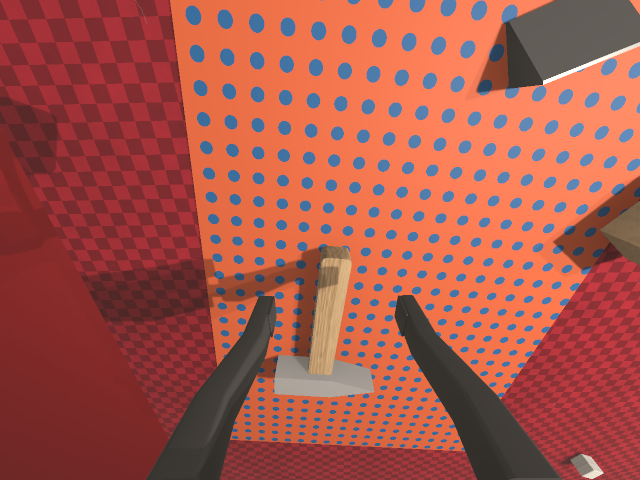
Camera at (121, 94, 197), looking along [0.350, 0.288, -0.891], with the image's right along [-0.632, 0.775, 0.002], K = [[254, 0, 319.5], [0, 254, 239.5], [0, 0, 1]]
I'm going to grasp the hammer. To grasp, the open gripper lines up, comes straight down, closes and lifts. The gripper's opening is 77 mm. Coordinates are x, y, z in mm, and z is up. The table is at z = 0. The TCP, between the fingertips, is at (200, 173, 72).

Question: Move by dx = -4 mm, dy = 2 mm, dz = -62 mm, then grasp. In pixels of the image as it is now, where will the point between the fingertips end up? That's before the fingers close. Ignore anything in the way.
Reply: (336, 255)

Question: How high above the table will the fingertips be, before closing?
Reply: 10 mm

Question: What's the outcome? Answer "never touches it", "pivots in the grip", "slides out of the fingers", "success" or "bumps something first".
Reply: pivots in the grip

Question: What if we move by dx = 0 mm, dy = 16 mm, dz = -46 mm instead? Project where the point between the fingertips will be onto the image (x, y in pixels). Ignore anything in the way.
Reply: (347, 277)

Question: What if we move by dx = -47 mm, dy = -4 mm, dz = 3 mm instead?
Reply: (385, 256)

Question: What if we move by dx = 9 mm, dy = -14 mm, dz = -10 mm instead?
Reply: (310, 293)

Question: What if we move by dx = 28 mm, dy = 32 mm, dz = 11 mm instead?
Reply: (346, 364)

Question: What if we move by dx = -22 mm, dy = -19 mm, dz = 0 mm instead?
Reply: (336, 268)

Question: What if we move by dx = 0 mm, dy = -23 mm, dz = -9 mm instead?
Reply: (308, 279)

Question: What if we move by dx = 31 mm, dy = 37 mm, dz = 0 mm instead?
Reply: (346, 357)

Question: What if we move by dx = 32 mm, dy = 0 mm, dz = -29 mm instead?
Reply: (307, 305)
